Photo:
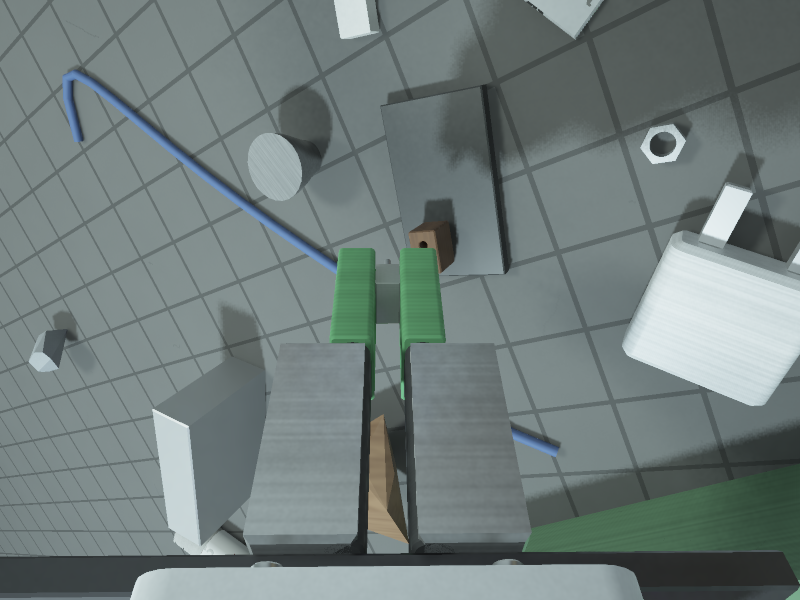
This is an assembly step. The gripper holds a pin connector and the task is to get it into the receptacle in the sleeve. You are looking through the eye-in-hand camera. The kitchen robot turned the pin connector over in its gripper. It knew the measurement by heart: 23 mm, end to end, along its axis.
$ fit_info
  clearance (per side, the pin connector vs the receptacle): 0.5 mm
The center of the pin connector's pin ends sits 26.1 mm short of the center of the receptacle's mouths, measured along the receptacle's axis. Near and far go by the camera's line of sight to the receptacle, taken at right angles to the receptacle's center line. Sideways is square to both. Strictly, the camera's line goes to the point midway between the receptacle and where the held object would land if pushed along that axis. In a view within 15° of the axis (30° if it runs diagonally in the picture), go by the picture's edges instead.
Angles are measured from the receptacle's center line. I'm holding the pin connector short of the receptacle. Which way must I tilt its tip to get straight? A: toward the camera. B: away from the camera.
A

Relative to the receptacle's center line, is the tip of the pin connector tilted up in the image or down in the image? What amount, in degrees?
Up, 17 degrees

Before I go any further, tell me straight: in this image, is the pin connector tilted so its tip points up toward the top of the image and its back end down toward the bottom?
Yes

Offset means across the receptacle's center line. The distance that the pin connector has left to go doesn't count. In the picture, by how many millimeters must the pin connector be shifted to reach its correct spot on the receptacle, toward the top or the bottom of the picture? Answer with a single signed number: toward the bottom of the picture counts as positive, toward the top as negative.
+2.4 mm

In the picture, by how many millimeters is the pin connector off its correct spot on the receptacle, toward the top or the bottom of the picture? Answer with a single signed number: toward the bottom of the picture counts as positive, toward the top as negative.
-2.4 mm

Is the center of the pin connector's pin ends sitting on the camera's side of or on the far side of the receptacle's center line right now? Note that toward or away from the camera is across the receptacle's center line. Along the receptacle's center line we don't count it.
Camera's side

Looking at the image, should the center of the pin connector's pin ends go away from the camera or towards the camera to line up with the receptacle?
Away

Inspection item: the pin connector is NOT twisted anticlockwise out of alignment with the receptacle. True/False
True

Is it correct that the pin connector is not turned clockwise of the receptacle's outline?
No
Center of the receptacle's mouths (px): (424, 253)
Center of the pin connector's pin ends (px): (387, 270)
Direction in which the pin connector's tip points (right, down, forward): [-0.02, -0.40, 0.91]
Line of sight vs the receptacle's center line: 31 degrees
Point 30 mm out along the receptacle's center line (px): (381, 285)
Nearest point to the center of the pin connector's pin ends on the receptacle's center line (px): (387, 280)
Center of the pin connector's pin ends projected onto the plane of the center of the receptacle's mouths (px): (424, 243)
